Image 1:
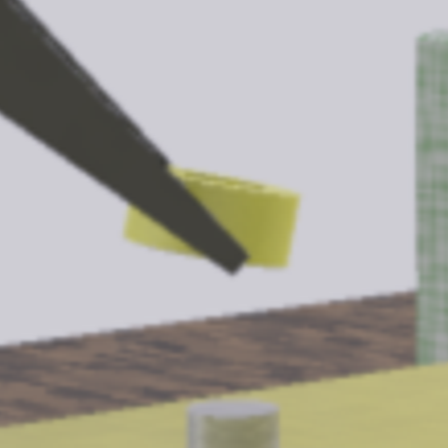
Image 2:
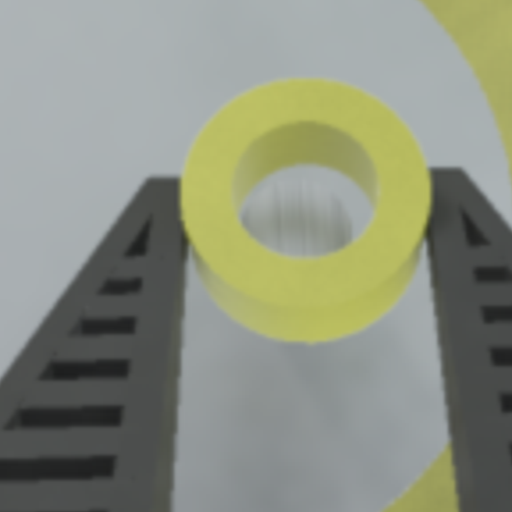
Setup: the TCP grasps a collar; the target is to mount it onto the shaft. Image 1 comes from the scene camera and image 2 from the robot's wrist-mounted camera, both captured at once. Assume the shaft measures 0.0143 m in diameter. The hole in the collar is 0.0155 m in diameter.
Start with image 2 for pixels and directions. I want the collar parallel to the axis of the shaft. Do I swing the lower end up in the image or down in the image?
Up
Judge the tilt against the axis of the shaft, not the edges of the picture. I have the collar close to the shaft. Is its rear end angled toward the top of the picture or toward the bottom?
Top
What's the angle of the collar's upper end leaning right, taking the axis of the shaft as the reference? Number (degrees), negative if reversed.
-3.1
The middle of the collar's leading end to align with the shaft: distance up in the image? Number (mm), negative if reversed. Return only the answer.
4.0
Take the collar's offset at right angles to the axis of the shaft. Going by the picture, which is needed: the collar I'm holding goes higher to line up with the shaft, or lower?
higher
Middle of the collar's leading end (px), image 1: (204, 252)
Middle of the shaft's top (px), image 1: (232, 408)
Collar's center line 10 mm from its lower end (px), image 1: (216, 188)
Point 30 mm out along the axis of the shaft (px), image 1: (230, 215)
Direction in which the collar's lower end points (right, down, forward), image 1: [-0.17, 0.98, 0.09]
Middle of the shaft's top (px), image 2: (296, 234)
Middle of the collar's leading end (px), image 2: (306, 229)
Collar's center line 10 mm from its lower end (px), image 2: (305, 193)
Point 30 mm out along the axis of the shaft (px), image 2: (306, 182)
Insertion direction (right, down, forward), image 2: [-0.05, 0.31, 0.95]
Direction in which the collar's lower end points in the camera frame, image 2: [0.00, 0.49, 0.87]
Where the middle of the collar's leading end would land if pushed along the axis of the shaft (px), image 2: (298, 266)
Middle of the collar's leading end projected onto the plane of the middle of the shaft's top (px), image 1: (206, 408)
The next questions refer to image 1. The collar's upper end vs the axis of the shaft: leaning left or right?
Right
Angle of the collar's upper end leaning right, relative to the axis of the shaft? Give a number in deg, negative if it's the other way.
11.0
